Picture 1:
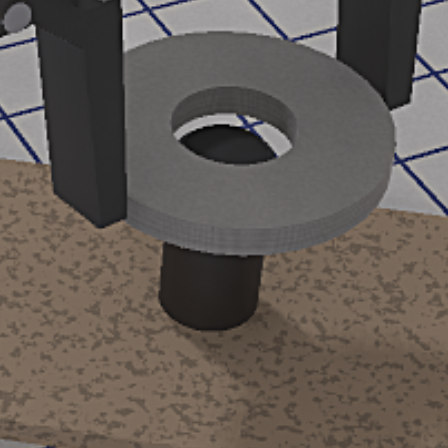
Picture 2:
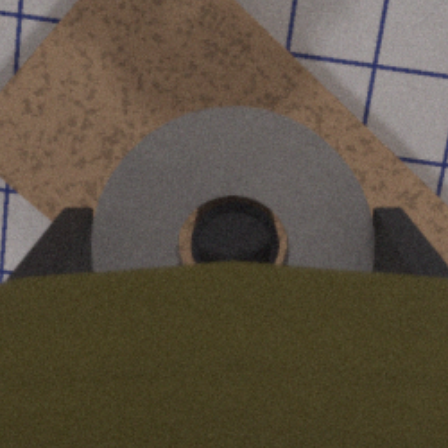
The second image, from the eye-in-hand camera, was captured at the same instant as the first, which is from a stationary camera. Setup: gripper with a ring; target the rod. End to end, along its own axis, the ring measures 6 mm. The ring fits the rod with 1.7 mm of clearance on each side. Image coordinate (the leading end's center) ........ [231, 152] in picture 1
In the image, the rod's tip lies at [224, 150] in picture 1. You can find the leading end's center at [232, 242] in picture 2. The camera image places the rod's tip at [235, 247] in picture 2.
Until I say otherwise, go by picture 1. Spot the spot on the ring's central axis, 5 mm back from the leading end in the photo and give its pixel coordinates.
[234, 128]
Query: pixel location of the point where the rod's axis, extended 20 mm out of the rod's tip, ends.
[236, 49]
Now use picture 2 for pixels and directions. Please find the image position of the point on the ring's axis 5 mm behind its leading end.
[232, 249]
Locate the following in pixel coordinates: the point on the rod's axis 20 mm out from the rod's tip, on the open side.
[235, 283]
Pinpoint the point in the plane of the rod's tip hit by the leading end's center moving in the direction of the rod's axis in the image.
[232, 241]
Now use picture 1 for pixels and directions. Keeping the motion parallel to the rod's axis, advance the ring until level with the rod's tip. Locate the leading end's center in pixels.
[231, 153]
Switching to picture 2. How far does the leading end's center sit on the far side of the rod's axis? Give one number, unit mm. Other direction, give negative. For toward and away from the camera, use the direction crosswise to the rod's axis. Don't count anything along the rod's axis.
-1.2
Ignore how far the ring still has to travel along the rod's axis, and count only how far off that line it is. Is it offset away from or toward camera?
Toward
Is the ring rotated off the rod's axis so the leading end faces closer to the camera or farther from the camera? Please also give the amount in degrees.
0°
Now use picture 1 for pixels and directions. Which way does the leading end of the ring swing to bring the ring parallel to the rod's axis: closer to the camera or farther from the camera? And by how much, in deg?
0°
